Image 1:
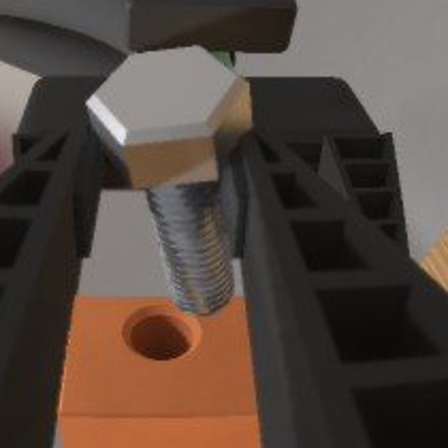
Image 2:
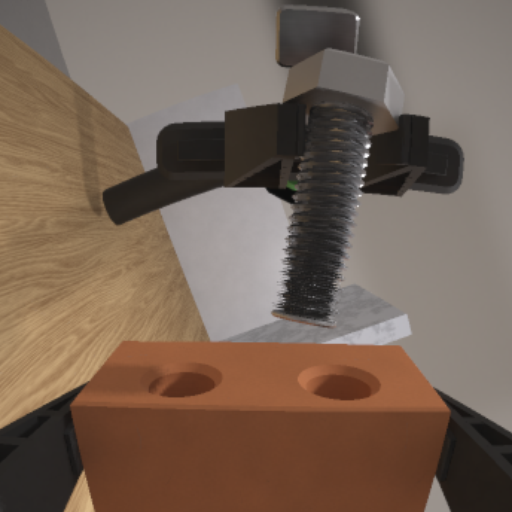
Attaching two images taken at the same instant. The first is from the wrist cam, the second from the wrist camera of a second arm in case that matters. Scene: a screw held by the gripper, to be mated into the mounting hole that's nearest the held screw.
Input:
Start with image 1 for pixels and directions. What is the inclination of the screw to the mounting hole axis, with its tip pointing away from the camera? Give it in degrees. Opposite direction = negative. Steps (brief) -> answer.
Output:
If it were straight, the screw would be seen about 47° from end-on
It's seen about 34° from end-on
Its rear end leans 47 - 34 = 13° closer to the camera, so its tip points farther from the camera
=> 13

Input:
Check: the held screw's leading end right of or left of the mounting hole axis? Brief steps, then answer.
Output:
Tip at x=203, y=291, mounting hole at x=161, y=331
Gap along the axis ≈ 14.8 mm
Pushed straight in, it lands at x=199, y=332
Its miss has a component of 37.7 px right
Scale that way ≈ 3.91 px/mm
Offset = 37.7 / 3.91 = 9.6 mm
=> right

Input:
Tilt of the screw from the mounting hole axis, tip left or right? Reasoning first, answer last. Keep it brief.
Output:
Tip at x=203, y=291
50 mm back along its center line: x=175, y=139
If it were straight, that would be at x=215, y=104
The difference has a component of 39.5 px left
At about 5.21 px/mm, that's 39.5 / 5.21 = 7.6 mm
Its rear end leans asin(7.6 / 50) = 9° that way, so its tip points right
=> right

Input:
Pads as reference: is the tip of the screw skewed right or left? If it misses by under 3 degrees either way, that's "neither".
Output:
right
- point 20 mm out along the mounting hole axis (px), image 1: x=163, y=274
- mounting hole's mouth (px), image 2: x=339, y=380
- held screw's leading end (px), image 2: x=303, y=321
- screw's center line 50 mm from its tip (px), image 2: x=341, y=118
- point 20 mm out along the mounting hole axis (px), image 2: x=346, y=301
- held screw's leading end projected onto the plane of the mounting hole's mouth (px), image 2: x=300, y=379
